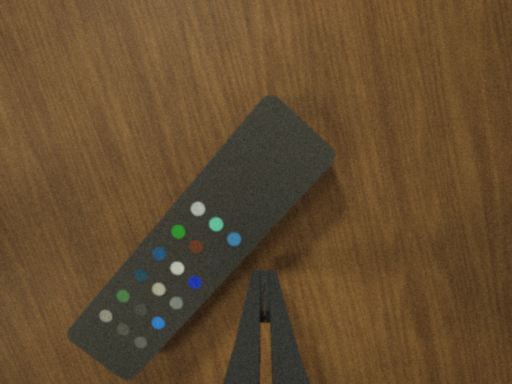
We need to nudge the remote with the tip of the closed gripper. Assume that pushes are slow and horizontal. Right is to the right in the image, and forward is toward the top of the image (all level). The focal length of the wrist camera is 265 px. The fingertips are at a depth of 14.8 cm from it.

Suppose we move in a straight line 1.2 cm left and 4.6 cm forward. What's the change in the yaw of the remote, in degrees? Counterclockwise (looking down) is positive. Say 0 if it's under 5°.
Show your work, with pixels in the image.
The push goes from [264, 275] to [242, 194].
In the image, it goes mostly up.
The center of mass is at [196, 245].
The push's line passes right of the center of mass.
Pushing up, right of the center of mass, turns it counterclockwise.
Answer: 18
